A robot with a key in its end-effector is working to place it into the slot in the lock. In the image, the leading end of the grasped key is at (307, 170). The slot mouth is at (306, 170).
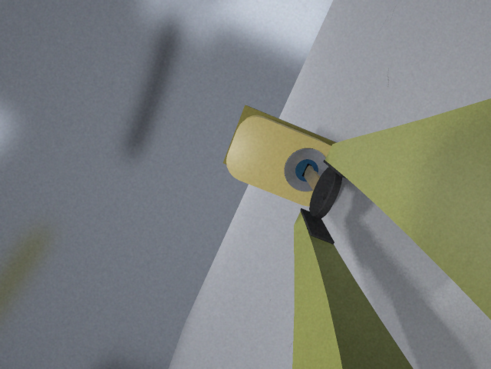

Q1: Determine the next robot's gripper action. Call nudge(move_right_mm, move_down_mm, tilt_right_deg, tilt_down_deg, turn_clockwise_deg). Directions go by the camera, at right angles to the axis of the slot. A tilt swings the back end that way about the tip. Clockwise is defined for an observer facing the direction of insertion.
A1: nudge(-0.3, 0.0, 0, 0, 0)
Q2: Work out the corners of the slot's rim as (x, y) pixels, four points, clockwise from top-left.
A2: (307, 163), (311, 165), (305, 177), (301, 176)
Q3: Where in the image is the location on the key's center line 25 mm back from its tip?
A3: (315, 181)
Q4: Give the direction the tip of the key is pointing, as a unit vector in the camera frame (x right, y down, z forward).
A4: [0.04, -0.26, 0.97]
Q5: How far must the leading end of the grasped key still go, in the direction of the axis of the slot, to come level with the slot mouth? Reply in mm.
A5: 0.2 mm
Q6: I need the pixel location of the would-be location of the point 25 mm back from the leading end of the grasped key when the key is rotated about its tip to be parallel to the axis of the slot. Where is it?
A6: (315, 181)
